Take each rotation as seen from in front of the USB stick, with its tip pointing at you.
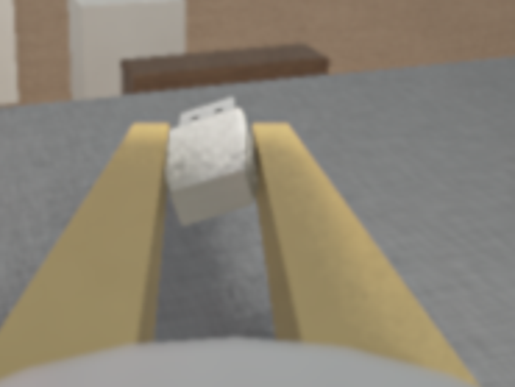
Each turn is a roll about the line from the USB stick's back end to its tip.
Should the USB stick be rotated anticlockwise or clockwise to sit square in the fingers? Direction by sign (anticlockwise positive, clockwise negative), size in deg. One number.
19
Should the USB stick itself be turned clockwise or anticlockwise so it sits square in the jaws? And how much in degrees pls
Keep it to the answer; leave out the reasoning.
anticlockwise, 19 degrees
